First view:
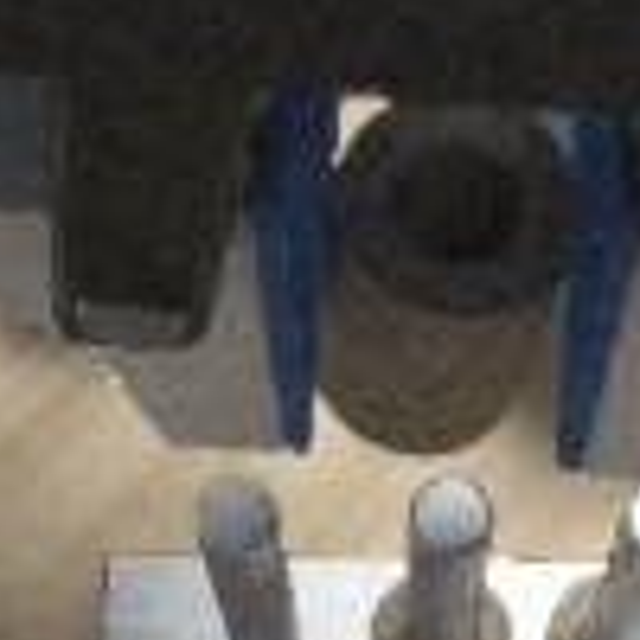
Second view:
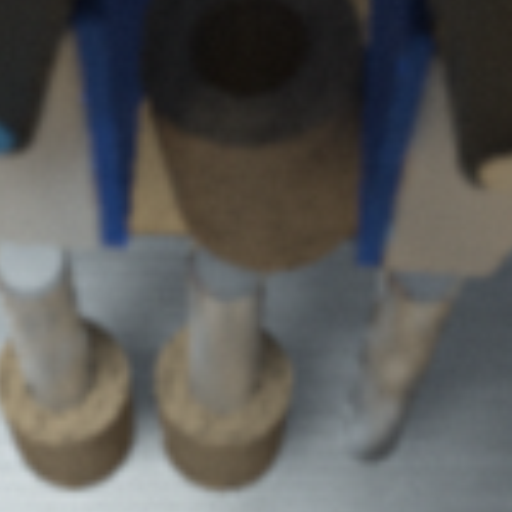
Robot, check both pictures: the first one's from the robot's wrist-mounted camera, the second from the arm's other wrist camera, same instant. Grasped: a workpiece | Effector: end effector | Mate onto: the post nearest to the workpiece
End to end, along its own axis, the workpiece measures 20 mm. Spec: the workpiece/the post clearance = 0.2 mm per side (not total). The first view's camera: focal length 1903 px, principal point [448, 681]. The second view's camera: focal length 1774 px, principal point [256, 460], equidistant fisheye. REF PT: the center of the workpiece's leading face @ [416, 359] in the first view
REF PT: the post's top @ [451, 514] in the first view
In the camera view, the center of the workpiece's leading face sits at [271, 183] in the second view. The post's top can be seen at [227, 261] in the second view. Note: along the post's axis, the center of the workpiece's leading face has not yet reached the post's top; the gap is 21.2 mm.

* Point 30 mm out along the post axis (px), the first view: [466, 335]
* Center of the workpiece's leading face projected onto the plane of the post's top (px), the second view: [262, 290]

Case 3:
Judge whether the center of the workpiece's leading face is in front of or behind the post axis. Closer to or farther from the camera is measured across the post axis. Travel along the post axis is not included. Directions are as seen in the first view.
Behind
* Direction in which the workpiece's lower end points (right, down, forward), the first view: [-0.13, 0.25, 0.96]

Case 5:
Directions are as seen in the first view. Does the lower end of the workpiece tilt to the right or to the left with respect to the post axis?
Left

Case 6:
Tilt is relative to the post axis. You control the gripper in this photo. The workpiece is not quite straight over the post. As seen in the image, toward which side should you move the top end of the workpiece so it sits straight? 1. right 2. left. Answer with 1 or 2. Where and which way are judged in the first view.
2
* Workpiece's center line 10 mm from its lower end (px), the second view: [261, 118]
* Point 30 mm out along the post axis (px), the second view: [232, 92]
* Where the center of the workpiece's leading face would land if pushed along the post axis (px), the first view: [413, 482]

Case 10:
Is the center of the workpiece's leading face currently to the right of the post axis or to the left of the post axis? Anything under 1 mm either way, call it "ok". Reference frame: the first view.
Left

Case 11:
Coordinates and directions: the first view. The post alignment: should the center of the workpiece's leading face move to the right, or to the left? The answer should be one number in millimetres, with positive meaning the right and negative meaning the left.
2.9

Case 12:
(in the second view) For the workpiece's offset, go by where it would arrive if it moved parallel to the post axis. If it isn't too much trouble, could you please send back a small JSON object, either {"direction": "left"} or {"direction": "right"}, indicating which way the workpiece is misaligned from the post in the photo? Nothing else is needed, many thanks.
{"direction": "right"}
